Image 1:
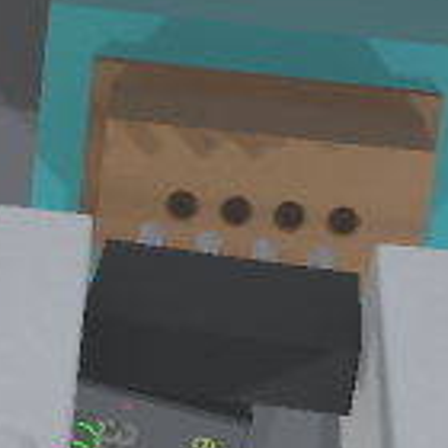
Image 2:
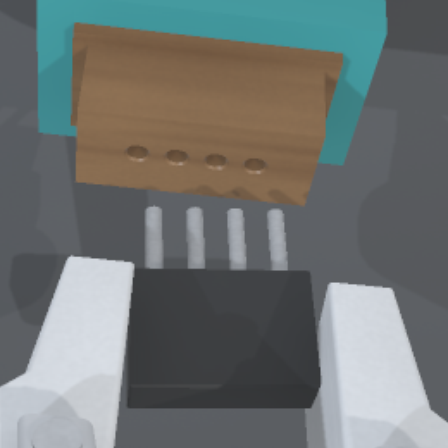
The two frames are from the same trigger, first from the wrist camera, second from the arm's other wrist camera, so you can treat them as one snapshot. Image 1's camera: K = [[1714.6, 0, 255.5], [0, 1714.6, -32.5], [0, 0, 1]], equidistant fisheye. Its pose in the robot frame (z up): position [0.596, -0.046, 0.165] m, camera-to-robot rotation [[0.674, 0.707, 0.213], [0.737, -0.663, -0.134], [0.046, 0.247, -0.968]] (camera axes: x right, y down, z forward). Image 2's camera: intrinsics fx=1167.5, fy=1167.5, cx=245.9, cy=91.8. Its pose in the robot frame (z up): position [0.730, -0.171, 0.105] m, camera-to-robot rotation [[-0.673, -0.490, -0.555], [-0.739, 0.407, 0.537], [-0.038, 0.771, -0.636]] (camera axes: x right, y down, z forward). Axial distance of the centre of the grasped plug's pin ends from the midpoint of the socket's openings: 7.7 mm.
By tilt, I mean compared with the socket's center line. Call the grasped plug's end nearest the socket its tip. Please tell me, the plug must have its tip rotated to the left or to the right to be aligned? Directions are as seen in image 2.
To the right.
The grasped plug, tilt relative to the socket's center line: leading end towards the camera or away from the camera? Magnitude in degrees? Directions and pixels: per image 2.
towards, 1°
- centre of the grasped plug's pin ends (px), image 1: (236, 244)
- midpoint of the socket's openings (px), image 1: (263, 213)
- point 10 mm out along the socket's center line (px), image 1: (268, 257)
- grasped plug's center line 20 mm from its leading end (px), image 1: (221, 339)
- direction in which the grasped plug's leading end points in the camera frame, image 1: [0.05, -0.23, 0.97]
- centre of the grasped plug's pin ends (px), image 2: (214, 211)
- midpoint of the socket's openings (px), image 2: (196, 160)
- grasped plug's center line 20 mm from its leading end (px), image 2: (221, 360)
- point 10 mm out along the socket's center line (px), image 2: (191, 225)
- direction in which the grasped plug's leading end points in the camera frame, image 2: [-0.06, -0.78, 0.62]
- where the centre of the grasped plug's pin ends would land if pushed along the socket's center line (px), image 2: (218, 162)
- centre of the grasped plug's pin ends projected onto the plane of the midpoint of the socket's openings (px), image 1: (233, 211)
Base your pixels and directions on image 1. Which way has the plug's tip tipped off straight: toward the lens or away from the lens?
Away from the lens, by 2°.
